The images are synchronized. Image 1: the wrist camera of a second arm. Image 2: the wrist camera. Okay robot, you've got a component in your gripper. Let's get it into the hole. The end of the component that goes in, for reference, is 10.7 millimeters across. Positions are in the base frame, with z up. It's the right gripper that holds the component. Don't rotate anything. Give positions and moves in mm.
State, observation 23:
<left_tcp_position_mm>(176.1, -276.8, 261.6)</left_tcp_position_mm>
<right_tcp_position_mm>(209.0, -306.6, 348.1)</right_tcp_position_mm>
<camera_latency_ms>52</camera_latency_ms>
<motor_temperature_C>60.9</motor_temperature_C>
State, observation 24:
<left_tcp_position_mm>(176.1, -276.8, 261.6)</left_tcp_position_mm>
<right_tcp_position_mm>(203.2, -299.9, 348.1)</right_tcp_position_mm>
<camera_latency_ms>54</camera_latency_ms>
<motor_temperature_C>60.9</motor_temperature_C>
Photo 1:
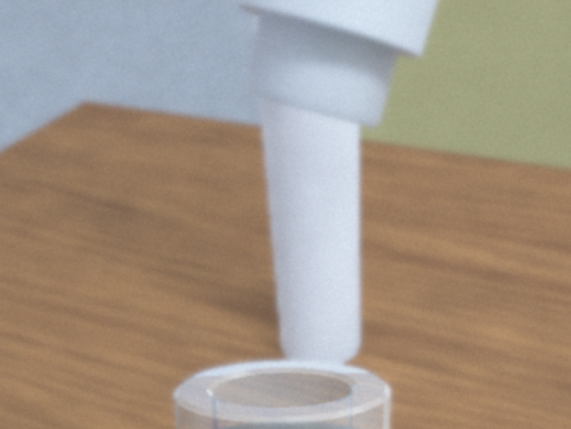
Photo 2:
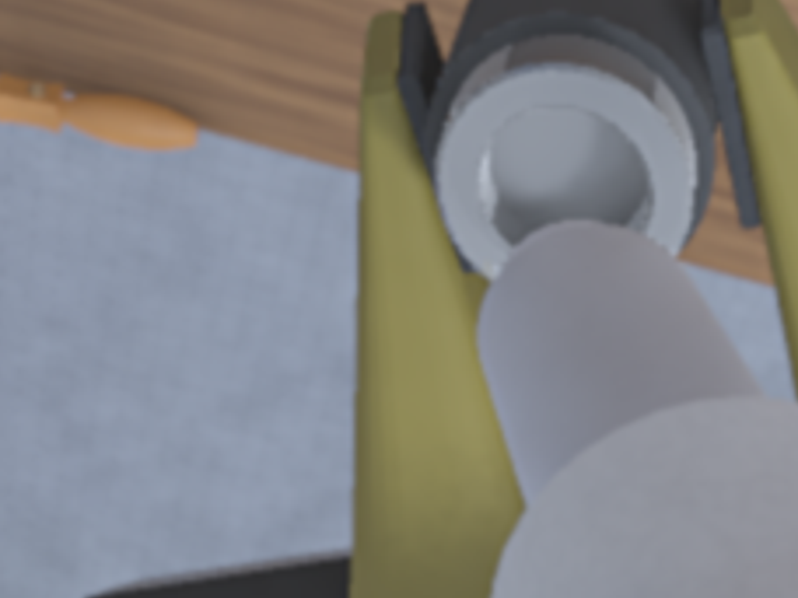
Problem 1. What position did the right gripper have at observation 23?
(209.0, -306.6, 348.1)
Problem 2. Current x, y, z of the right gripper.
(203.2, -299.9, 348.1)
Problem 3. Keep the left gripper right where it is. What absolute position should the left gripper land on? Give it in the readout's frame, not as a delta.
(176.1, -276.8, 261.6)
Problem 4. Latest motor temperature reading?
60.9 C
